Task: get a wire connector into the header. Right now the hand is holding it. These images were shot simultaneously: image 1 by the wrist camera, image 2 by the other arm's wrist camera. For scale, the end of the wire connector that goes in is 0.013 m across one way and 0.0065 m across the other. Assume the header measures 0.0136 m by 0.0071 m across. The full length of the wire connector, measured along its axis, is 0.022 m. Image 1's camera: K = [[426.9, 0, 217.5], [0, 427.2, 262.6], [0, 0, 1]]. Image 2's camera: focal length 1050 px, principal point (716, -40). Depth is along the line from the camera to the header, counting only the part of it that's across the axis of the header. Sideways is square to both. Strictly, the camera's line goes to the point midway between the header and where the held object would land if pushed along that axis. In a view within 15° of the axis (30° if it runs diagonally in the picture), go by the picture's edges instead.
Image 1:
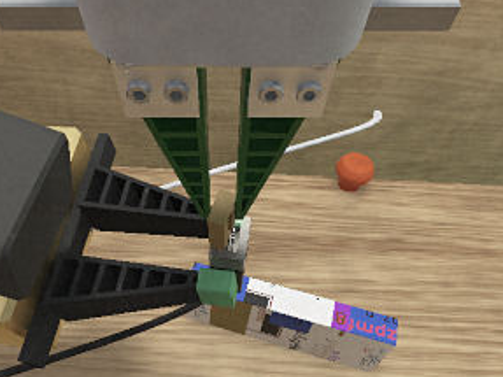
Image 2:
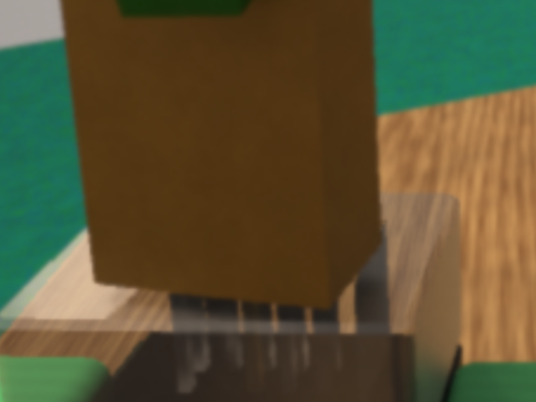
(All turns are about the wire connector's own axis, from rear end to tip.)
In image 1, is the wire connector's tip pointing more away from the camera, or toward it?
Away
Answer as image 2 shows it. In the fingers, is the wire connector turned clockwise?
Yes
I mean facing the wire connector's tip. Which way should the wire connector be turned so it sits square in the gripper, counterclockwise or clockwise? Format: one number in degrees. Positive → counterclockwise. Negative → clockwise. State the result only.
-18
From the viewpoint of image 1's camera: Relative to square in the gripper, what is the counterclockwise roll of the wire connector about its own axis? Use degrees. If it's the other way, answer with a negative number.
-18
